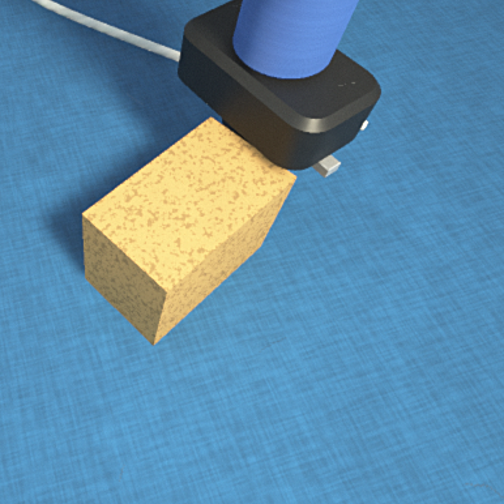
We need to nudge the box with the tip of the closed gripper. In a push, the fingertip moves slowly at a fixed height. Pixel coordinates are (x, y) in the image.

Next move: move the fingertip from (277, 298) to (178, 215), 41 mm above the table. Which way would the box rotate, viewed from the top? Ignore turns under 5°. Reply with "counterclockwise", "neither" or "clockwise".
neither
